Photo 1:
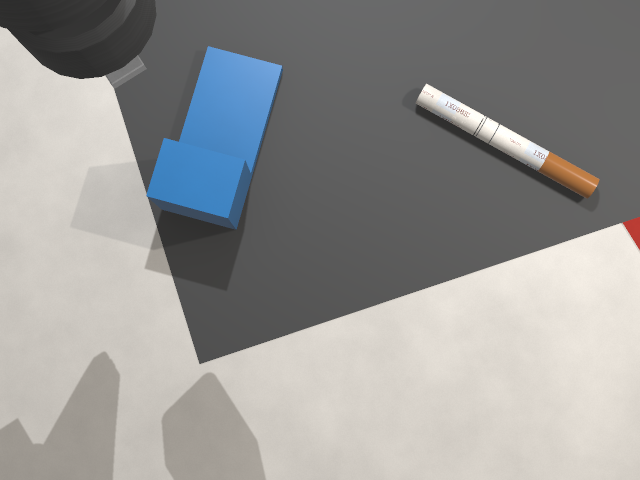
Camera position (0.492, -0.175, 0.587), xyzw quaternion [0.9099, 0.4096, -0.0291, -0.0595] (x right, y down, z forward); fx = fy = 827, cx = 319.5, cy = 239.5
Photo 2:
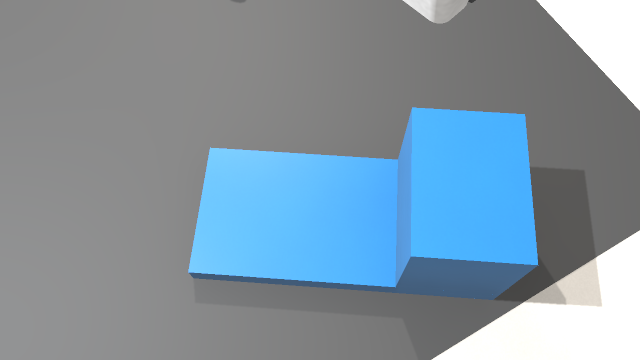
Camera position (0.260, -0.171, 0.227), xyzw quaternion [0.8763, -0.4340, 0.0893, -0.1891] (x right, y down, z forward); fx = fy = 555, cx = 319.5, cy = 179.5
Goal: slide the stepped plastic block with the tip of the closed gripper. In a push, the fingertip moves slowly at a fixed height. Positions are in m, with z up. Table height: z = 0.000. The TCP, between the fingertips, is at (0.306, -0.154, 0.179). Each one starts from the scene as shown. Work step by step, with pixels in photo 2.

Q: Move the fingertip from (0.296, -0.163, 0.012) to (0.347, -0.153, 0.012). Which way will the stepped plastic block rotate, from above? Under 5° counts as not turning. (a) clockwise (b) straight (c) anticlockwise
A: Center of mass: (408, 211)
Path: (367, 333) to (418, 216)
Looking along the push, its line passes 0.004 m right of the center of mass.
The fingertip meets that side 34° from head-on, so it slides along it, and the force ends up right of the center of mass.
That turns it counterclockwise.
Answer: c

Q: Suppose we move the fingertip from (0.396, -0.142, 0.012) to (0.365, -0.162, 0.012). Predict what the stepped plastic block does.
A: Center of mass: (408, 211)
Path: (458, 120) to (460, 196)
Looking along the push, its line passes 0.023 m left of the center of mass.
Pushing on the left turns it clockwise.
Answer: It slides, and turns clockwise by about 20° (seen from above).
